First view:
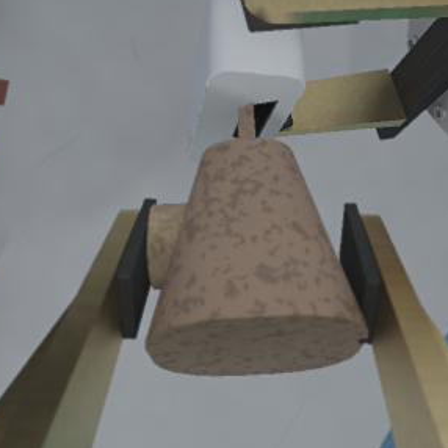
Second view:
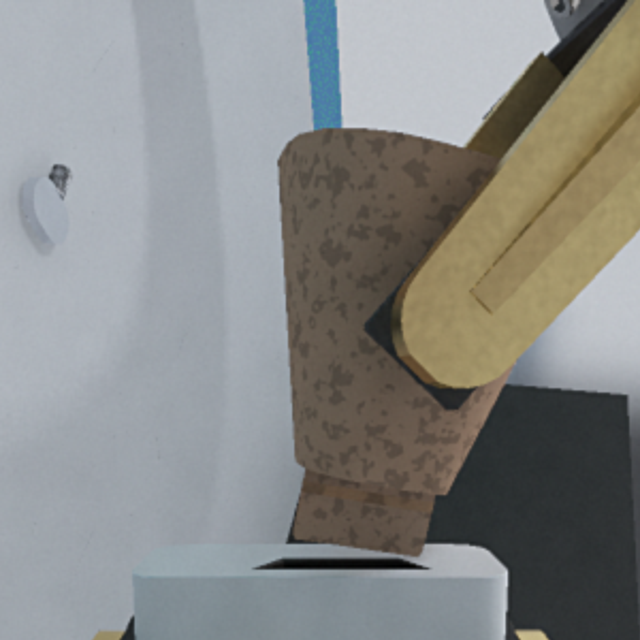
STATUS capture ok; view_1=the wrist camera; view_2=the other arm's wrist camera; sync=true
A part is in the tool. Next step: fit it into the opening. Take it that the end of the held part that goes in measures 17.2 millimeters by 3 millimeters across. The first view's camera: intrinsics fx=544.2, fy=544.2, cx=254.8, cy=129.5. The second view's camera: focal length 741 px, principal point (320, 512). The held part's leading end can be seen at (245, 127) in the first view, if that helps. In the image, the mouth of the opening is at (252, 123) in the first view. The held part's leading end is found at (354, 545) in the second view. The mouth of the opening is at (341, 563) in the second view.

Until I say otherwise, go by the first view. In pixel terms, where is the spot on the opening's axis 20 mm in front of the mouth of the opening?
(253, 216)
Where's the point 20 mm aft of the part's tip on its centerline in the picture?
(250, 215)
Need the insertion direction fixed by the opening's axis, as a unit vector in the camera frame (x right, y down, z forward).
[-0.01, -0.91, 0.42]
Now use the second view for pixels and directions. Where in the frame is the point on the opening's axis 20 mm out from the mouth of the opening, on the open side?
(342, 403)
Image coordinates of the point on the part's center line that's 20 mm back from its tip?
(387, 390)
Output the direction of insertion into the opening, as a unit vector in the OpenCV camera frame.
[0.00, 0.99, 0.17]
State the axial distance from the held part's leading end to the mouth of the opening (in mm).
2.0
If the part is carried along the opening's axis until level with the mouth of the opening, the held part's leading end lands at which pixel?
(354, 560)
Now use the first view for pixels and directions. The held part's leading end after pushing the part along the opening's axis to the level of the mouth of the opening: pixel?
(245, 118)
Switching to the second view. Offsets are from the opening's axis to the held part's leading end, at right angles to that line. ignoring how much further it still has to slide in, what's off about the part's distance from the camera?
it's too far
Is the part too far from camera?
Yes
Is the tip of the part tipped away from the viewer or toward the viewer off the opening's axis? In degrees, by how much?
1° toward
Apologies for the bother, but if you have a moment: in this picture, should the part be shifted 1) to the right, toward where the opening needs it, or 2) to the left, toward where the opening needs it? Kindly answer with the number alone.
2
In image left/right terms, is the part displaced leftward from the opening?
No
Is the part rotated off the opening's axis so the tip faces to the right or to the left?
Left
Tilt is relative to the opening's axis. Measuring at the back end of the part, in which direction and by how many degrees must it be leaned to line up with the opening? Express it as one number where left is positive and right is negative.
+11°
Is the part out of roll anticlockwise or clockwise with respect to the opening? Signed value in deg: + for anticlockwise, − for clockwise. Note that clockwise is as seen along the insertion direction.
11
